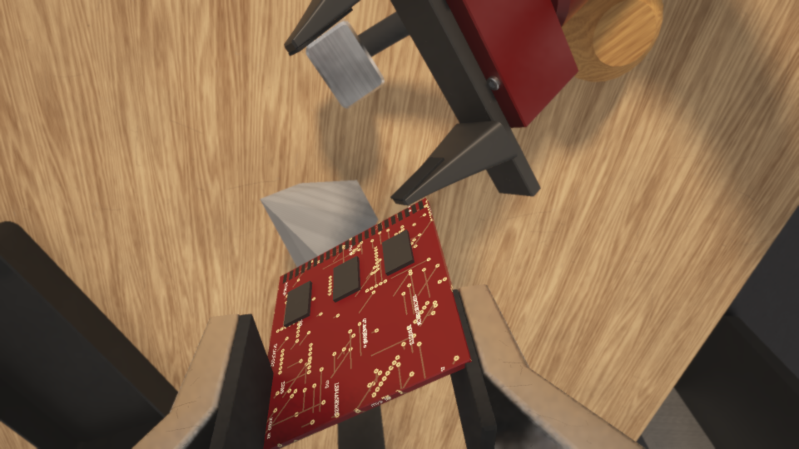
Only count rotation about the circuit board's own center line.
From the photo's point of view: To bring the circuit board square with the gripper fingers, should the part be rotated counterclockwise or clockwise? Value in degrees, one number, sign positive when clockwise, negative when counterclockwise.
26
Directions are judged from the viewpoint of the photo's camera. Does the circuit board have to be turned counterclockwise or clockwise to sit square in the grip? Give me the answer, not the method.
clockwise
